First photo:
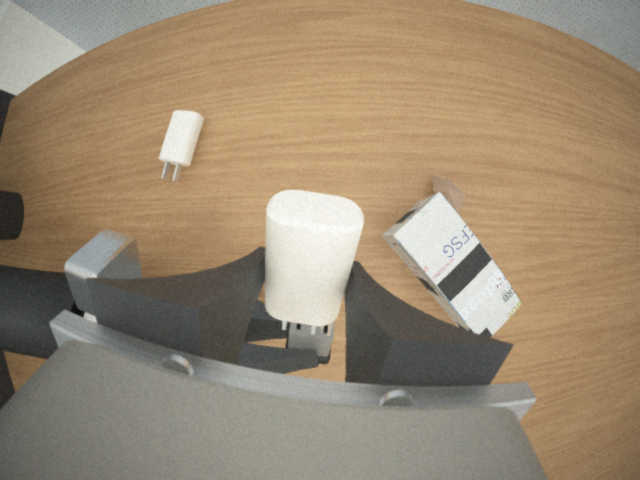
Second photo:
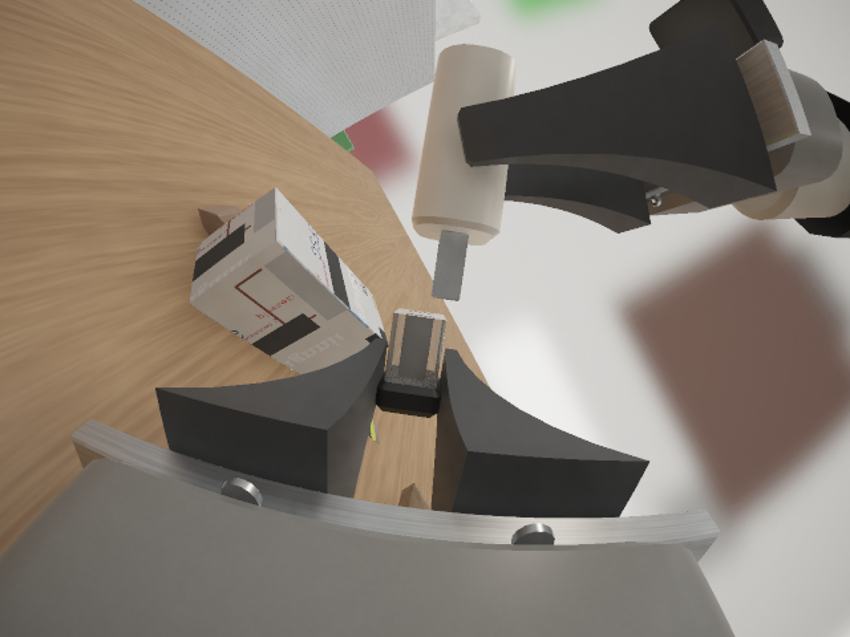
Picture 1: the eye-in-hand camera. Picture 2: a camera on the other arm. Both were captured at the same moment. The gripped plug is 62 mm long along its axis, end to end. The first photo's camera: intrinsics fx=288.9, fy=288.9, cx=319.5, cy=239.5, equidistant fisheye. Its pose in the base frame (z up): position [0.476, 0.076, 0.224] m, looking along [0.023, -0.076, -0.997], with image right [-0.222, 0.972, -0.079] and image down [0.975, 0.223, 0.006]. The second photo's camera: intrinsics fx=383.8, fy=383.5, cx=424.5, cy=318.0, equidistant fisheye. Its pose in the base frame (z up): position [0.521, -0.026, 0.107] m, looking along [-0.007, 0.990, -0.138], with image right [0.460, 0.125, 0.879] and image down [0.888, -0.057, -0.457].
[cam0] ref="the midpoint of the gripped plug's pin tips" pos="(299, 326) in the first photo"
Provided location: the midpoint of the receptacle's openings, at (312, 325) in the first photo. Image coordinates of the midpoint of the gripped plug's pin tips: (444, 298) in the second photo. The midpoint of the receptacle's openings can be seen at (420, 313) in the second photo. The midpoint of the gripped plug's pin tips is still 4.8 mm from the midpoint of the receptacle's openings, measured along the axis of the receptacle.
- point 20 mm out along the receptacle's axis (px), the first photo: (318, 298)
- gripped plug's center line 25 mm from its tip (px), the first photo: (304, 289)
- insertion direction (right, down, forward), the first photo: [-0.13, 0.79, 0.60]
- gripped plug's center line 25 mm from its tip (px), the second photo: (458, 198)
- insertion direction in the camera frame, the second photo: [-0.14, 0.99, 0.07]
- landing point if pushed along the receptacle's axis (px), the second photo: (441, 318)
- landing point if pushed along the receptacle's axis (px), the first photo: (298, 332)
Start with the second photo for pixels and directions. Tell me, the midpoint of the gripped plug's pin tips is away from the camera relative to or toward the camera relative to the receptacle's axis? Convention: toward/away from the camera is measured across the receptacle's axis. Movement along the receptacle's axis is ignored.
toward
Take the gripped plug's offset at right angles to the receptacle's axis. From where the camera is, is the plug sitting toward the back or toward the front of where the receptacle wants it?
front
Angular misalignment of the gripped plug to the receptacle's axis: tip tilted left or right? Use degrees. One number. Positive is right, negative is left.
0
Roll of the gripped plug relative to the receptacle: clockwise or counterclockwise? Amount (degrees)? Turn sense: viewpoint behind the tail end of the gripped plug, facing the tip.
0 degrees
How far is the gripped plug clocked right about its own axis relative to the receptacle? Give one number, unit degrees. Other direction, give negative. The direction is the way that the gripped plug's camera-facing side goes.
0
